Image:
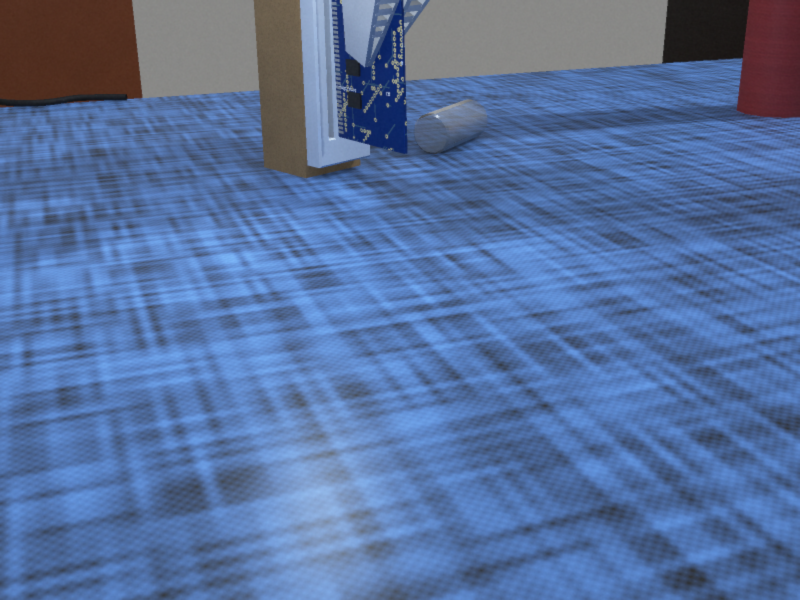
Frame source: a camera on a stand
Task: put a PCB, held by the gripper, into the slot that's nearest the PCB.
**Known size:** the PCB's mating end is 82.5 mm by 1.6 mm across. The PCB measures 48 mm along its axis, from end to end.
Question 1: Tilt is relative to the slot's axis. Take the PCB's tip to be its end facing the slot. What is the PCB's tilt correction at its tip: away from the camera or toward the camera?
The tip needs 6° toward the camera.
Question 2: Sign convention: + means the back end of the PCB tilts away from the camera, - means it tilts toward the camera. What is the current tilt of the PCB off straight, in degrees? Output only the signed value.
-6
